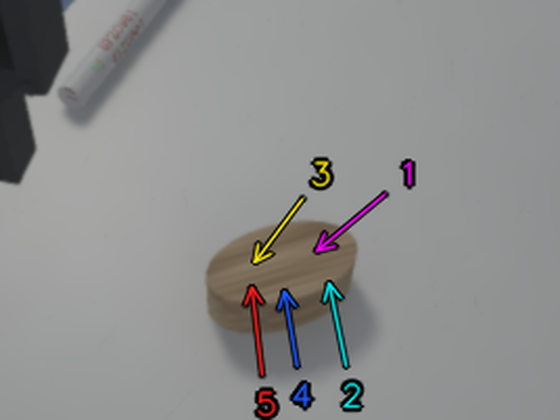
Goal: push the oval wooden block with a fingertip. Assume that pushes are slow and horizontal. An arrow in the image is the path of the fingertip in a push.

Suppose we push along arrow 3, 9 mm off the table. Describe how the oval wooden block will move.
It slides, and turns counterclockwise by about 20° (seen from above).
